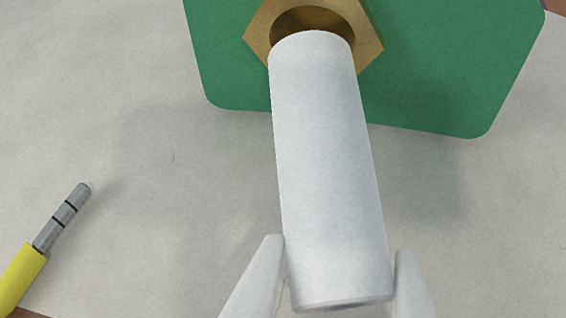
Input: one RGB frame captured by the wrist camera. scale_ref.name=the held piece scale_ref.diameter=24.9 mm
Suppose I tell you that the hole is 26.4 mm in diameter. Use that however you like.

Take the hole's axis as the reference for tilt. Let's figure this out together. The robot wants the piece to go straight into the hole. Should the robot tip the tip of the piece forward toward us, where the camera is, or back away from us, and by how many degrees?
Back away from us, 9 degrees.
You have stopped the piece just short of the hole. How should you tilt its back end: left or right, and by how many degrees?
Left, 16°
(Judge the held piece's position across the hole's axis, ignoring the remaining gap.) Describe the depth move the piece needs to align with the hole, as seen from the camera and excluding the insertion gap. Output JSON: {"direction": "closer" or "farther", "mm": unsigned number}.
{"direction": "closer", "mm": 2.4}
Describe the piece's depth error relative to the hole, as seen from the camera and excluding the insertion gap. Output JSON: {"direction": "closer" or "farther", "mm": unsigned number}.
{"direction": "farther", "mm": 2.4}
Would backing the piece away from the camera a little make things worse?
Yes
